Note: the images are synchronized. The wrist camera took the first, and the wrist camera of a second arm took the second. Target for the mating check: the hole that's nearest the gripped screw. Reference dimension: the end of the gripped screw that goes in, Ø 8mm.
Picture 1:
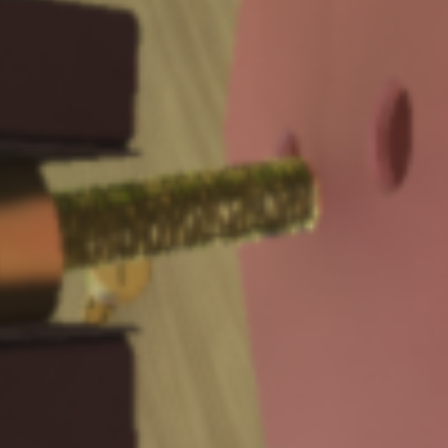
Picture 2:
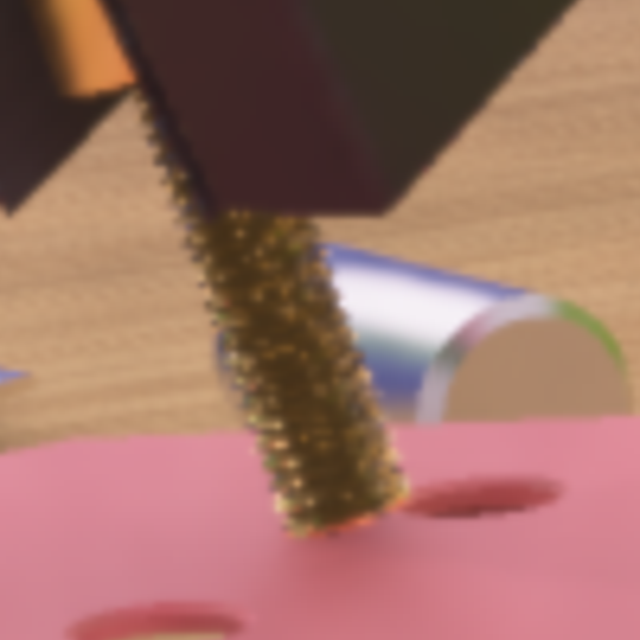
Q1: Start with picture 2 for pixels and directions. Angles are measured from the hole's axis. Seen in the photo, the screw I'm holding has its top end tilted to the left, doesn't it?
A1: Yes

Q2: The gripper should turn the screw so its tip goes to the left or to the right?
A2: So the tip goes to the left.

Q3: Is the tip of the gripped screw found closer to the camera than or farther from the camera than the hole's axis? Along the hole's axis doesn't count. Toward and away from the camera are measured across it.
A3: Closer

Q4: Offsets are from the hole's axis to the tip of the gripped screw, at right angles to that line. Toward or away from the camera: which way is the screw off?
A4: Toward the camera

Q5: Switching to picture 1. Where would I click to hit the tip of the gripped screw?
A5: (303, 193)

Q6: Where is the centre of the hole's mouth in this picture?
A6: (285, 176)

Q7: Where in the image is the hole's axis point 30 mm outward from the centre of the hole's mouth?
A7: (13, 170)

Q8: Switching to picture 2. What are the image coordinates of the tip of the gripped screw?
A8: (348, 513)

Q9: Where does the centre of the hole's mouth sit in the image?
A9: (479, 496)

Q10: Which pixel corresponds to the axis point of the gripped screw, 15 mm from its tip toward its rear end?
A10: (265, 276)

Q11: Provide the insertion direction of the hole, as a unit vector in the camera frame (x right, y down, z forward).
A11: [0.13, 0.97, 0.20]

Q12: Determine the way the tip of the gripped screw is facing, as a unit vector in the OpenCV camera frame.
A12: [0.35, 0.92, 0.19]

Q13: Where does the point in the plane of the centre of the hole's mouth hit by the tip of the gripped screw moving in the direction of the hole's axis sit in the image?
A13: (350, 529)

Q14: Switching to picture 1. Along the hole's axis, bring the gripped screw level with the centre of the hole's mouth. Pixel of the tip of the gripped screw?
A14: (312, 193)
